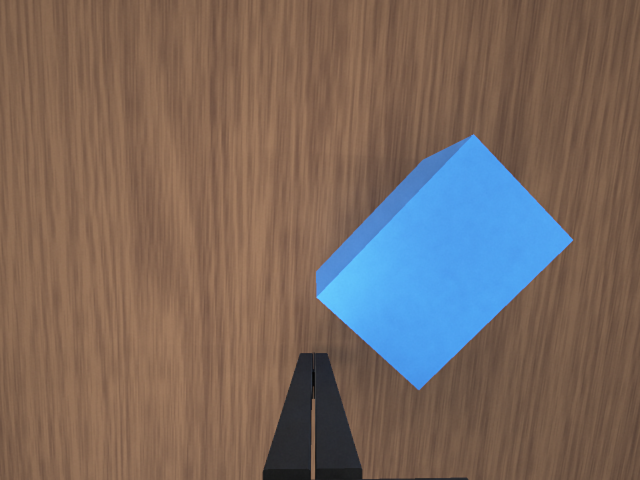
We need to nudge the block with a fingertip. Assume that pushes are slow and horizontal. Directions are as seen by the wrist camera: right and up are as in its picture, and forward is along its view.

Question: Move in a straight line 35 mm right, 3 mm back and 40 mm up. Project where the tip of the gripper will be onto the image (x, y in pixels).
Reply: (379, 291)

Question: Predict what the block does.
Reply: It slides along with almost no turn.

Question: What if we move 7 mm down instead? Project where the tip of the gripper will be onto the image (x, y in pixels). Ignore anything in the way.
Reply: (313, 376)
